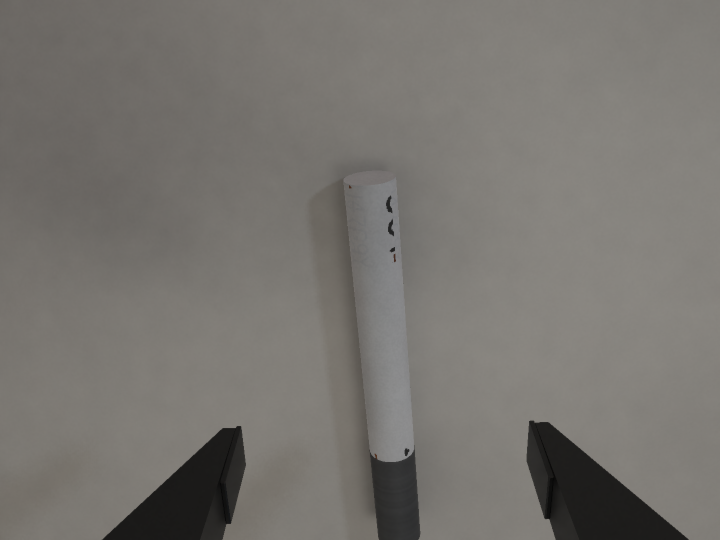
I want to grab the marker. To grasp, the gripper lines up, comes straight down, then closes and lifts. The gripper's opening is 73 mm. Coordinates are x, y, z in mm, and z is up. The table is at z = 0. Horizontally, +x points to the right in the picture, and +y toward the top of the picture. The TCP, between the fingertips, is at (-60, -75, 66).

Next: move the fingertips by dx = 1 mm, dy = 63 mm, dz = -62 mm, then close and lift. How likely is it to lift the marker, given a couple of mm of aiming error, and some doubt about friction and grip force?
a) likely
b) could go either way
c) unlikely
c

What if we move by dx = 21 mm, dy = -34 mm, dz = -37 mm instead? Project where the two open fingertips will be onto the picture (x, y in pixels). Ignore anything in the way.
(332, 459) and (558, 455)

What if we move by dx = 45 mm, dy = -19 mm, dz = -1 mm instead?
(414, 504) and (688, 499)

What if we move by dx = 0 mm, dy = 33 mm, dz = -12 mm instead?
(243, 310) and (530, 303)

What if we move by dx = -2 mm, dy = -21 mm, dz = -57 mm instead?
(268, 392) and (480, 387)

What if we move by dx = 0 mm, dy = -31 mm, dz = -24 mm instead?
(263, 478) and (501, 474)

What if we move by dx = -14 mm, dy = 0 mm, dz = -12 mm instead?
(201, 416) and (467, 411)
